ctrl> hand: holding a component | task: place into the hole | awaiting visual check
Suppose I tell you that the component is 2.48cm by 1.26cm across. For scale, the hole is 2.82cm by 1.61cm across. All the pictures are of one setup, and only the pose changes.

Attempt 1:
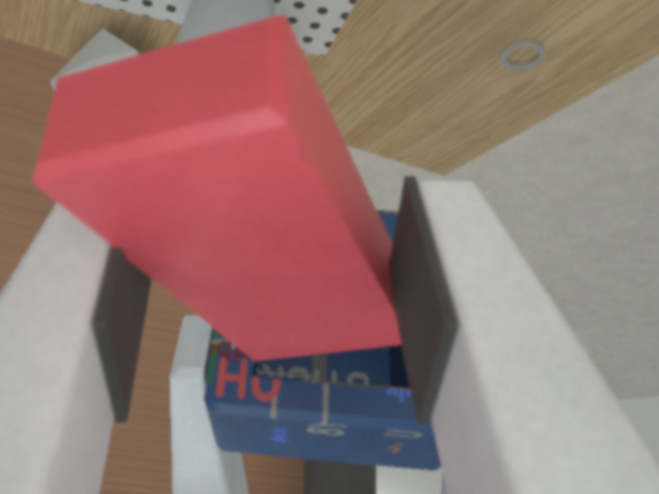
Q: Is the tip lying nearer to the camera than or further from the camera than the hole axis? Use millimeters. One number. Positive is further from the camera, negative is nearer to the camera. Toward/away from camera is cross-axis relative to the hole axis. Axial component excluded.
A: -1.9
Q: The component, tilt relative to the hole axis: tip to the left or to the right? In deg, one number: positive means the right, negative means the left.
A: +20

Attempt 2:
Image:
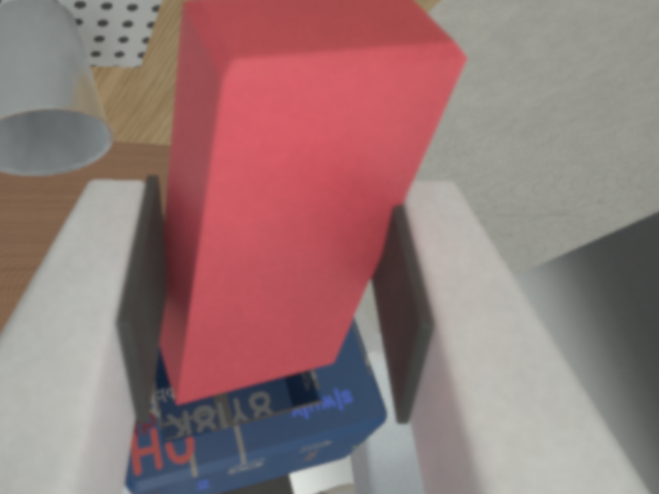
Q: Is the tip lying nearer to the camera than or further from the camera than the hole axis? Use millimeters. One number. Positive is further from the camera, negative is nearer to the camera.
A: -1.8
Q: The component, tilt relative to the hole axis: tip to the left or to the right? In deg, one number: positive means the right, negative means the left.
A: -2

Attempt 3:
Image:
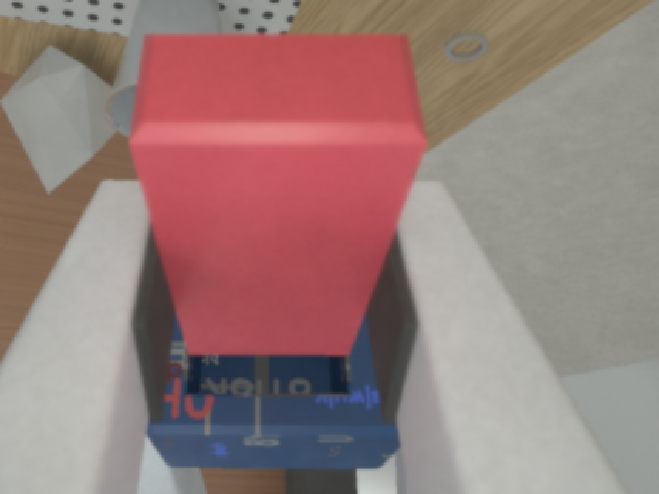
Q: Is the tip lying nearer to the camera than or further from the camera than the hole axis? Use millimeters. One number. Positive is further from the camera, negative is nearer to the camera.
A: 0.0
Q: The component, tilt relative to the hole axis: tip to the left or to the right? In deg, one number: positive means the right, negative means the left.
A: 0

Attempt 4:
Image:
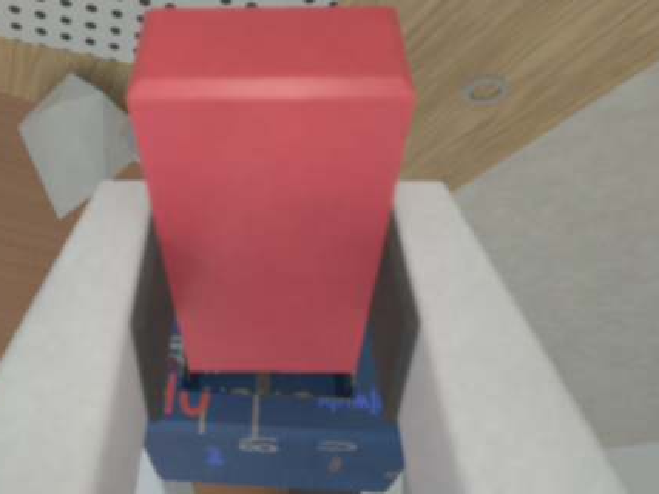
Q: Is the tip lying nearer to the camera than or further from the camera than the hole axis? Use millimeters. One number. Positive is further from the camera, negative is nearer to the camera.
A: -2.4
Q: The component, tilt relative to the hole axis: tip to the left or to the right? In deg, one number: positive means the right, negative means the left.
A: +1

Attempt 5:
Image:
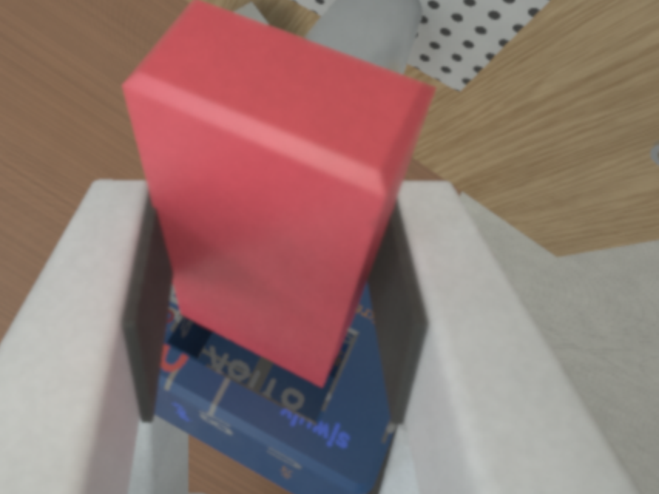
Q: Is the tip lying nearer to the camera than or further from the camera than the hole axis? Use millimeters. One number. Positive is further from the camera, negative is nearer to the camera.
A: +0.4
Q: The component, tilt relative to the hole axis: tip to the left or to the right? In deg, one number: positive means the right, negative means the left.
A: 0

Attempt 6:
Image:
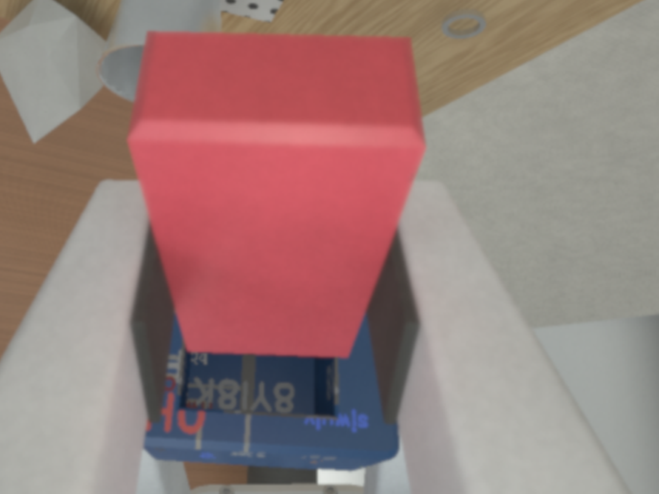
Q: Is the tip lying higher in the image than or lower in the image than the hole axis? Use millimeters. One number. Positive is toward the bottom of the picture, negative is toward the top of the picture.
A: -3.6
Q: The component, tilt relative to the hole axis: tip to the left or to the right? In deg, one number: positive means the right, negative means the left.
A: +3

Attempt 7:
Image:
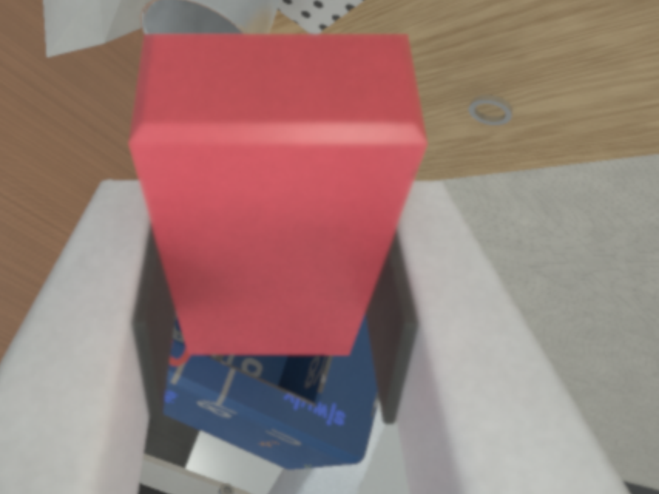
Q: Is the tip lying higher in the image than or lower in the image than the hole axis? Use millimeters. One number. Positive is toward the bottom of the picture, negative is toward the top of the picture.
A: +1.3
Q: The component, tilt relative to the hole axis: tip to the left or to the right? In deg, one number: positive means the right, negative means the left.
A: +17

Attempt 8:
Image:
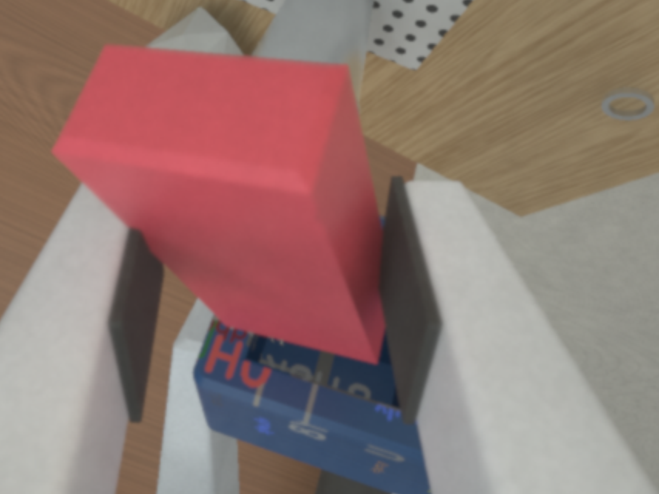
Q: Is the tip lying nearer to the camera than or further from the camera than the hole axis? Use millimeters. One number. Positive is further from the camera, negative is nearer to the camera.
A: +0.4
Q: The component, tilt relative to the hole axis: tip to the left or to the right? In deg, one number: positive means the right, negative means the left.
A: +13
